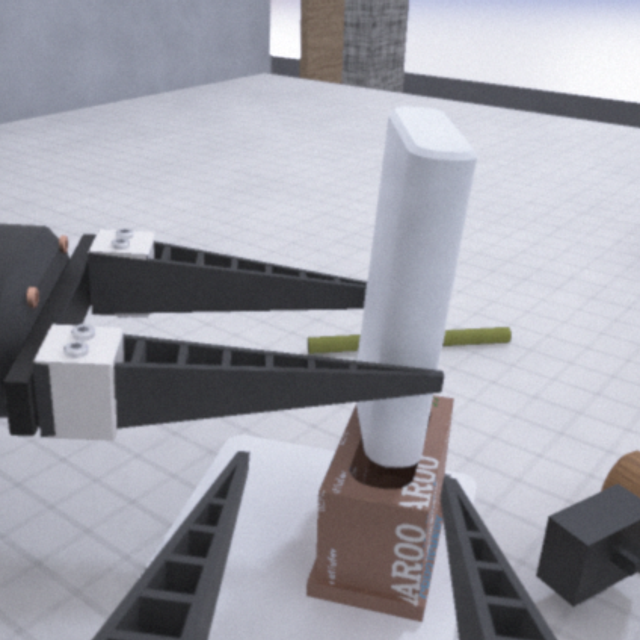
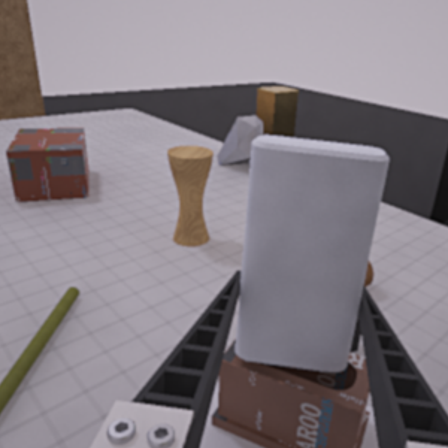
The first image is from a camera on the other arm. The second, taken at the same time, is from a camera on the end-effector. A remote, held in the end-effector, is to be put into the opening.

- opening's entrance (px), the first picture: x=392, y=439
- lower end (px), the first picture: x=384, y=423
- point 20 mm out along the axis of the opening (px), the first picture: x=397, y=380
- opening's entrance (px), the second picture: x=299, y=359
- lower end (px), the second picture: x=290, y=356
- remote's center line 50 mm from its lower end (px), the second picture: x=306, y=243
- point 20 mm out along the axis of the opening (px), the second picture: x=304, y=320
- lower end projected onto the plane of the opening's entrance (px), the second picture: x=289, y=362
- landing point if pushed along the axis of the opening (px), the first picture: x=384, y=432

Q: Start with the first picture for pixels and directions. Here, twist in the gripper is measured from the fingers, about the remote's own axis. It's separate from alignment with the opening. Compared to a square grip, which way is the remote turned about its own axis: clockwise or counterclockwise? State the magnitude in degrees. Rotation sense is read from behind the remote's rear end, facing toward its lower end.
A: 0°

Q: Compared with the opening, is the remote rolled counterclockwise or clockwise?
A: counterclockwise

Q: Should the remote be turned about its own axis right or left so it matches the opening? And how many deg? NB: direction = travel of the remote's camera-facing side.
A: left, 18°

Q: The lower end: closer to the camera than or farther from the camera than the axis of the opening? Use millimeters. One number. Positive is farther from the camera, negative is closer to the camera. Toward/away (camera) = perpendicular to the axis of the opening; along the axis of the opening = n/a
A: 3

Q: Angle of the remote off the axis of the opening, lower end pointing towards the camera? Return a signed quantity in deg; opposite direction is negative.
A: -1

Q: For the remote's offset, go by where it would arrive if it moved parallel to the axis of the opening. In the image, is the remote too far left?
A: Yes

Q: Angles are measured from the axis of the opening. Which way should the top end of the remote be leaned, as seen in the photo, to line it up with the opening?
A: Left

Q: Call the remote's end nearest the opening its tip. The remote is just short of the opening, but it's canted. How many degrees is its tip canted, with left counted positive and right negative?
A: +4°
